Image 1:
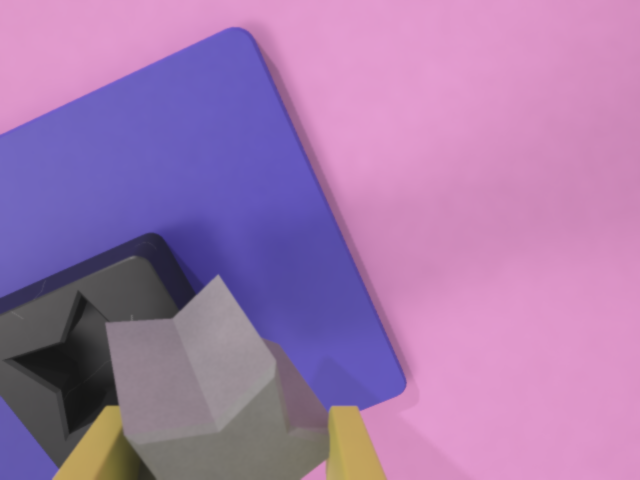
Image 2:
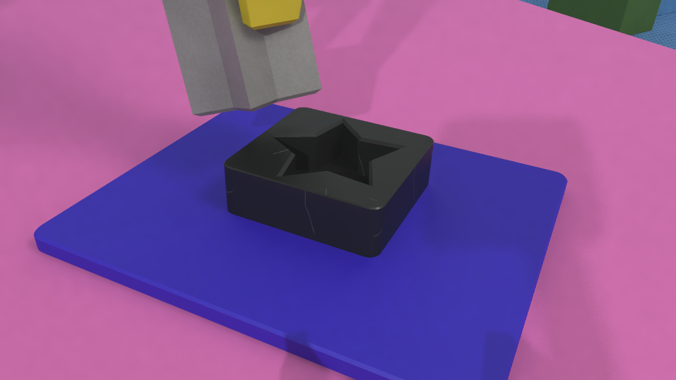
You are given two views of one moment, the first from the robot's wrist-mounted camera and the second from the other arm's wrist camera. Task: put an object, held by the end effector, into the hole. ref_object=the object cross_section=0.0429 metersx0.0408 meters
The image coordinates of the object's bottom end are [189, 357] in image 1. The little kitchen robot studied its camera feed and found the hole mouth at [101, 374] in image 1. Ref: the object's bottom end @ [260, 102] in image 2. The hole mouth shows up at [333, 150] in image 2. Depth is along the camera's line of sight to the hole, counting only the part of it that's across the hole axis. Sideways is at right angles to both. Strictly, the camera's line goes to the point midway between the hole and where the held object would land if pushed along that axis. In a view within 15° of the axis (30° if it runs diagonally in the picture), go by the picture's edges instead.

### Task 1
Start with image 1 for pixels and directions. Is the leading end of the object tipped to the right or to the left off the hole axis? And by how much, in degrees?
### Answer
left, 18°

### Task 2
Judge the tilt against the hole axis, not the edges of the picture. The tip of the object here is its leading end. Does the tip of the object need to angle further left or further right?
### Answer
Further right

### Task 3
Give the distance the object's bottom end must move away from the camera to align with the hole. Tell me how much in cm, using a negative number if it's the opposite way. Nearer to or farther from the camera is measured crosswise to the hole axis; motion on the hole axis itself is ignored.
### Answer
2.07

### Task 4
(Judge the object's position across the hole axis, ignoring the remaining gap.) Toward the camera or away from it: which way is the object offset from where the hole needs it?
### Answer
Toward

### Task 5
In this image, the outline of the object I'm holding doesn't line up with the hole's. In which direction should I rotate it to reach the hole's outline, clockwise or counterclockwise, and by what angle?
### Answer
Counterclockwise, 26°.
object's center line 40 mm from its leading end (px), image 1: [235, 469]
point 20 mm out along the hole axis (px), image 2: [335, 93]
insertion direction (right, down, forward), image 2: [-0.03, 0.85, 0.53]
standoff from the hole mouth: 1.09 cm
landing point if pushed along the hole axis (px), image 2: [261, 131]
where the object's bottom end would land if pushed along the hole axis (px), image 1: [196, 334]
